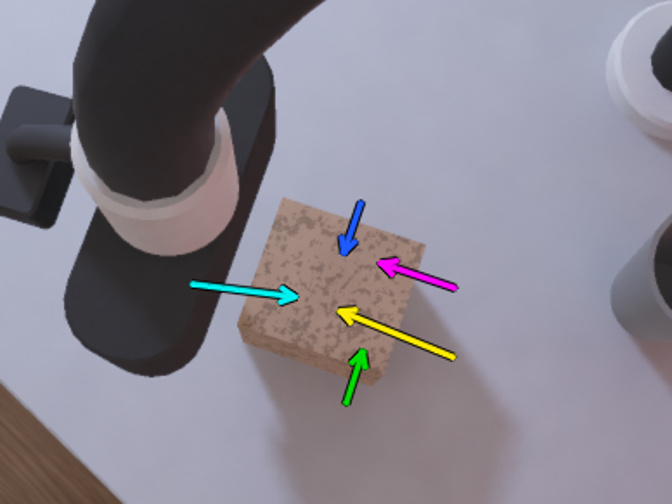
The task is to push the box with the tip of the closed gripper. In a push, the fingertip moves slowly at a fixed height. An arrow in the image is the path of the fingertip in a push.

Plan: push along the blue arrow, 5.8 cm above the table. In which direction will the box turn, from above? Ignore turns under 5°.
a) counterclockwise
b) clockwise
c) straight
c
